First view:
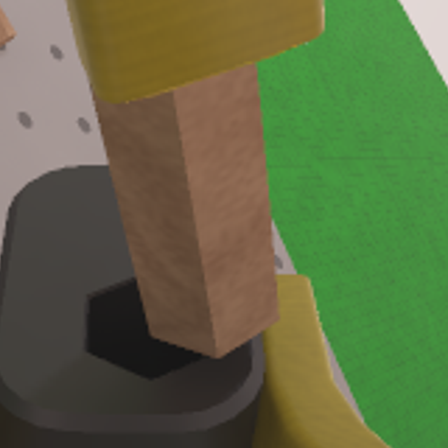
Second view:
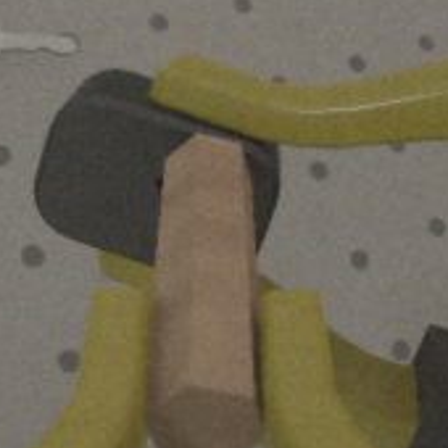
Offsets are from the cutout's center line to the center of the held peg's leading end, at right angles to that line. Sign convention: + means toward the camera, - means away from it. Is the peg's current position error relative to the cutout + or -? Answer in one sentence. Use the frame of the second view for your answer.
The error is +.

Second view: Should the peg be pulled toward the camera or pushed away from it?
pushed

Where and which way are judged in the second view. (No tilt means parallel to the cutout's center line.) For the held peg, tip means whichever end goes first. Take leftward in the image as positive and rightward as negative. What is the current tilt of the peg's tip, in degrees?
6°

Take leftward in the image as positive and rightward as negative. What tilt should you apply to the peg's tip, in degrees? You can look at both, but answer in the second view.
-6°

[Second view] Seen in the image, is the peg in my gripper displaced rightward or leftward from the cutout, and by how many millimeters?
Rightward, 0.6 mm

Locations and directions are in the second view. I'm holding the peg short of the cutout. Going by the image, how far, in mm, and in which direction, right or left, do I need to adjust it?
0.6 mm, left

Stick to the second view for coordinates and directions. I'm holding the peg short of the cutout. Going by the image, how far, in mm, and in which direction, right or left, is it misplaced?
0.6 mm, right

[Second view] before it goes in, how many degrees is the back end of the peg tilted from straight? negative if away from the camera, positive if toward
-10°
